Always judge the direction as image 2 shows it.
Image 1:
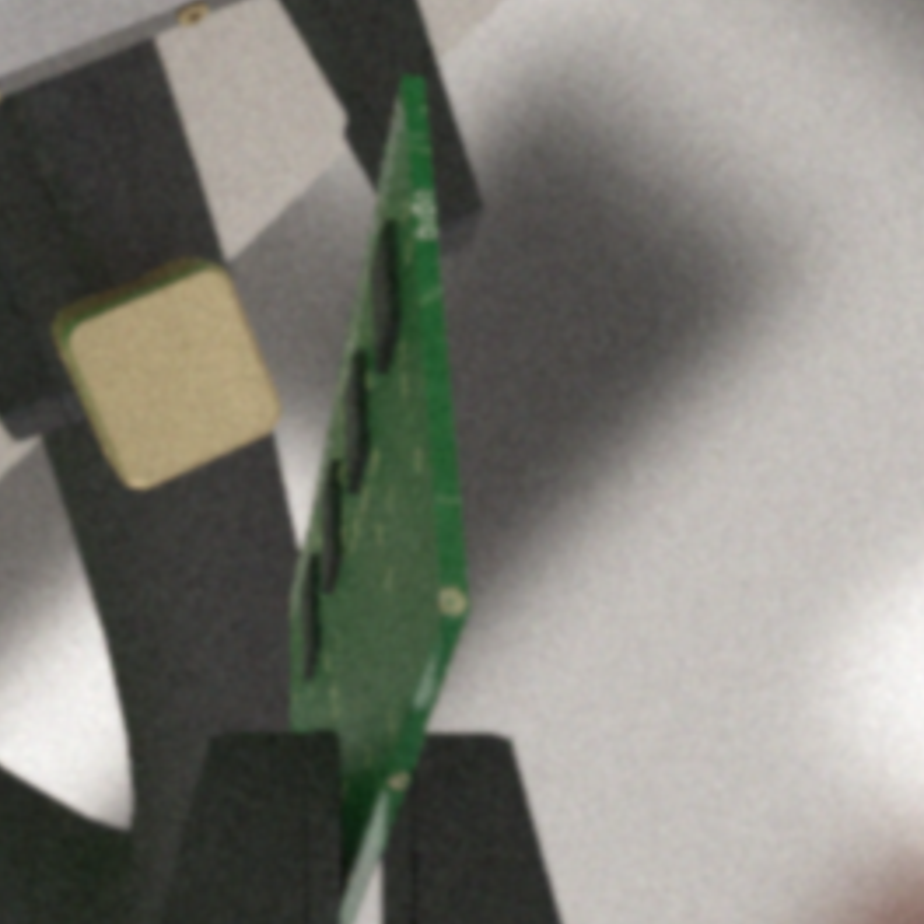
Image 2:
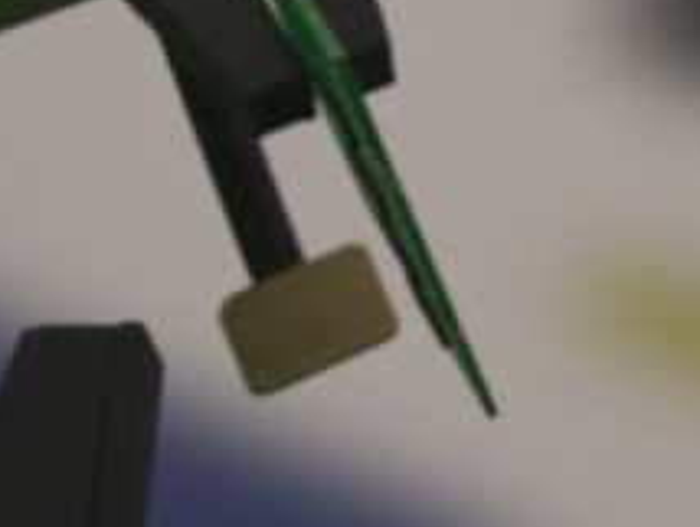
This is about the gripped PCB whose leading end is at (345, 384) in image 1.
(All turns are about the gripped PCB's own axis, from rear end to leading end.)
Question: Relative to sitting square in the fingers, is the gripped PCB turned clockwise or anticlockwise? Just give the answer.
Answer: anticlockwise
